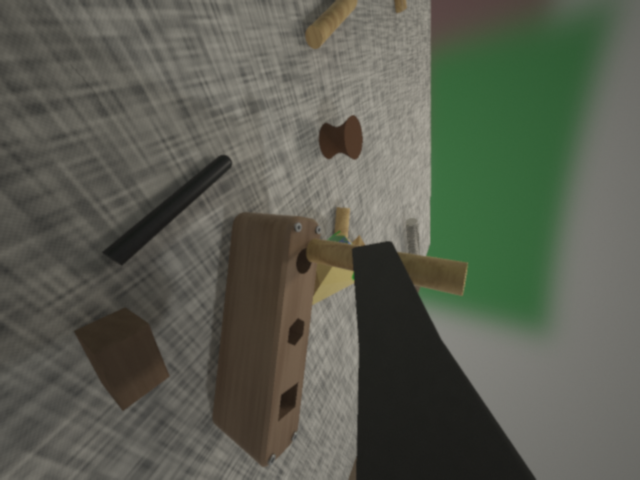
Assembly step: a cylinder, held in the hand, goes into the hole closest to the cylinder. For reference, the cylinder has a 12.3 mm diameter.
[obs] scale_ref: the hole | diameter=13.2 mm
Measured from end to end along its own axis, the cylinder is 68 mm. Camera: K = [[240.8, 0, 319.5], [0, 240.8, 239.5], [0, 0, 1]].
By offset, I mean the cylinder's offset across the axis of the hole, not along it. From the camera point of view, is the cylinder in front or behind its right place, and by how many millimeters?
Behind, 5.7 mm
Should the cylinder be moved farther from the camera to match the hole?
No
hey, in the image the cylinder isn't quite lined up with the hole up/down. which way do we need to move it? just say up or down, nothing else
down
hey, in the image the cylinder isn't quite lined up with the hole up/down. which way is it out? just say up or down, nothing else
up
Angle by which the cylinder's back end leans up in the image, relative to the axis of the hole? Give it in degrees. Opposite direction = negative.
-1
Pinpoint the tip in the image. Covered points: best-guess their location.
x=313, y=250
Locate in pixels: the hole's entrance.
x=304, y=261
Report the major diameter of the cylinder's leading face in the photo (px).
24 px
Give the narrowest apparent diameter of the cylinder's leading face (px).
13 px
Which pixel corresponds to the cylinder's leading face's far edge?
x=319, y=251
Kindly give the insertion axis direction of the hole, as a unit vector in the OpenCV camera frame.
[-0.83, -0.11, 0.54]
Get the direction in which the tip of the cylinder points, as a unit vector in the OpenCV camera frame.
[-0.83, -0.13, 0.55]
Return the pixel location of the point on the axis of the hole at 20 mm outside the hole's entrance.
x=339, y=268
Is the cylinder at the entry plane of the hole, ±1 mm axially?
Yes
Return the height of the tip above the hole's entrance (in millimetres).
0.3 mm
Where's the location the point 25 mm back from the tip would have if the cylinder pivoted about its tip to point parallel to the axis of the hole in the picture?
x=357, y=257
